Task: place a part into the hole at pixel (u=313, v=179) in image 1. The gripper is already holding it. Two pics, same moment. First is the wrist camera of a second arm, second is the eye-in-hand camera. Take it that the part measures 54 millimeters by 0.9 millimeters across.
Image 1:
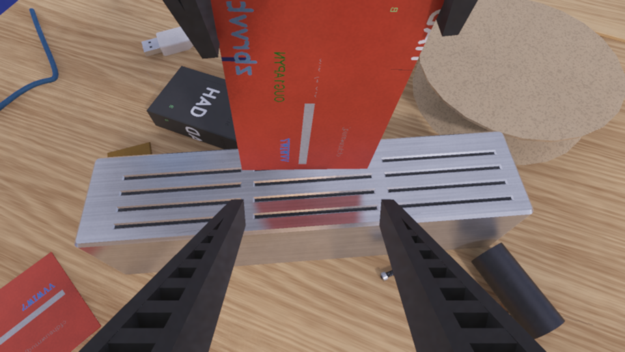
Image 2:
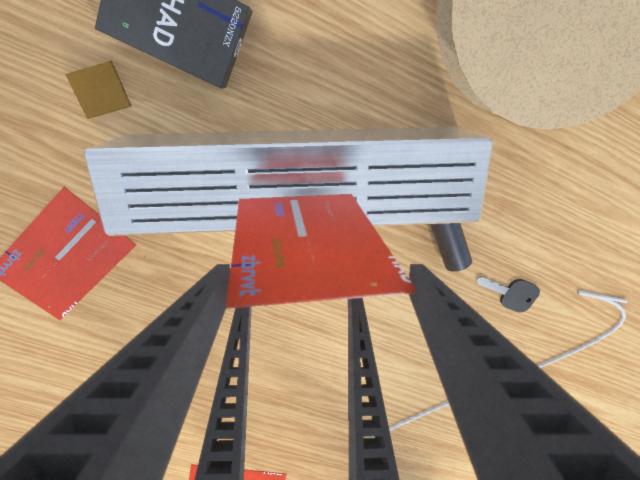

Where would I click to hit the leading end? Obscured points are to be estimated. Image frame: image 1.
(305, 168)

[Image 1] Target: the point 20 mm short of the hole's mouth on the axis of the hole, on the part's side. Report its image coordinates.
(313, 156)

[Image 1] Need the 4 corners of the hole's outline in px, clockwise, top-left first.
(256, 182), (369, 174), (370, 177), (256, 185)

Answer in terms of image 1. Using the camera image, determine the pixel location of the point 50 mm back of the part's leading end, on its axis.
(316, 92)

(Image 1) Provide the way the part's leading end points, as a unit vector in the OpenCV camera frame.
[-0.08, 0.45, 0.89]

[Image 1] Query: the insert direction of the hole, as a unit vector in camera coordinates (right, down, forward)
[0.01, 0.49, 0.87]

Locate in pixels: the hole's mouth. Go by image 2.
(302, 185)

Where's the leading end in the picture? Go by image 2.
(296, 196)

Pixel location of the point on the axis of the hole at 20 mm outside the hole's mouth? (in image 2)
(303, 197)

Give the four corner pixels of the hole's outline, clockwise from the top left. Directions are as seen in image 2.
(250, 185), (354, 182), (354, 185), (250, 188)

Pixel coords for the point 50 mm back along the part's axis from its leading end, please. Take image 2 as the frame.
(309, 242)

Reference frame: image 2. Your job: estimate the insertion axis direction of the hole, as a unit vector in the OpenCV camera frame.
[-0.06, -0.40, 0.91]

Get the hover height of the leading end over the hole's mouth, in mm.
13.5 mm

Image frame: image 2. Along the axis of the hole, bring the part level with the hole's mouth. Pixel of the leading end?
(296, 189)

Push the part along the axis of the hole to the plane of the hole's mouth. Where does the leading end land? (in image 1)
(306, 183)

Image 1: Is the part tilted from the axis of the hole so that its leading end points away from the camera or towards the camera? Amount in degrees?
Away, 2°

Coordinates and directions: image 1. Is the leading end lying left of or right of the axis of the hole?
Left

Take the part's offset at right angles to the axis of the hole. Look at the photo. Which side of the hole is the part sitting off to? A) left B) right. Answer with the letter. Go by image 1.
A

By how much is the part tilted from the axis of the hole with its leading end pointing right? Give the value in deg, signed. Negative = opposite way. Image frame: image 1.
-5

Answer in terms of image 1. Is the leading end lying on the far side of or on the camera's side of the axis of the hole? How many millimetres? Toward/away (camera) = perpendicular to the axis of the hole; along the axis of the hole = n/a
Camera's side, 1.8 mm

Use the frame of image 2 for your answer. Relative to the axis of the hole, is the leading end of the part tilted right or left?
Left

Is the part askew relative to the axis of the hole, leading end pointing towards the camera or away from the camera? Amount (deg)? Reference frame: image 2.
Towards, 3°

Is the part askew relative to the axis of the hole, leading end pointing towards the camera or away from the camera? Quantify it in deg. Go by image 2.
Towards, 3°
